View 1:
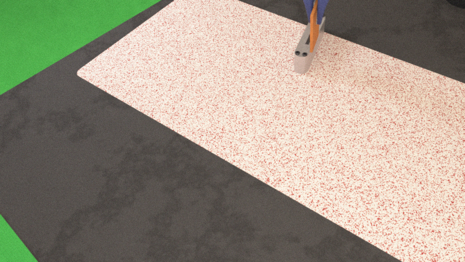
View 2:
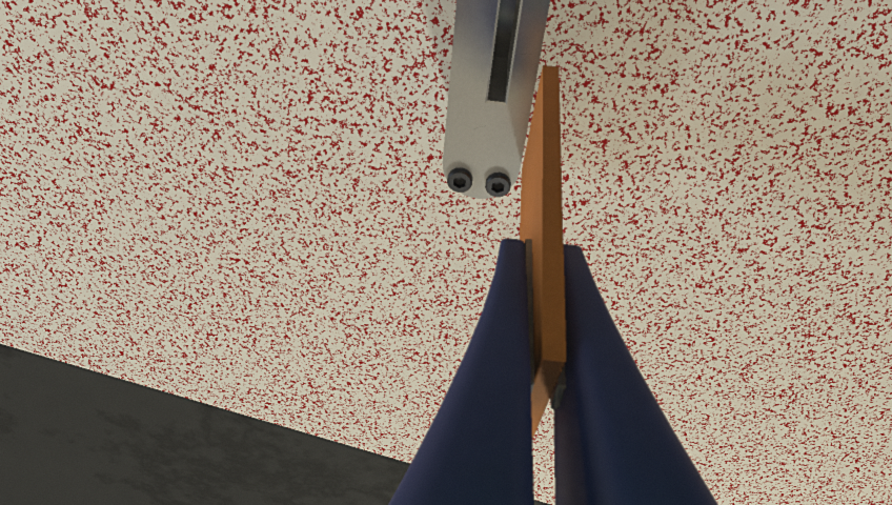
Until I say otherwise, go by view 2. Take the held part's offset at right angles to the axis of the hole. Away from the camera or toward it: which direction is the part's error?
Away from the camera.
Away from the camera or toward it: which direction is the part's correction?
Toward the camera.
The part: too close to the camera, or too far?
Too far
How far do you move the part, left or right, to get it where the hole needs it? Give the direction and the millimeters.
8 mm left
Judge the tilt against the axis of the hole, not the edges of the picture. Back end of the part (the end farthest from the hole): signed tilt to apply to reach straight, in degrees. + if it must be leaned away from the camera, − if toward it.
-13°
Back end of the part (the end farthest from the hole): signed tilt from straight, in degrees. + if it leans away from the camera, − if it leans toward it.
13°
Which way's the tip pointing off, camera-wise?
Toward the camera.
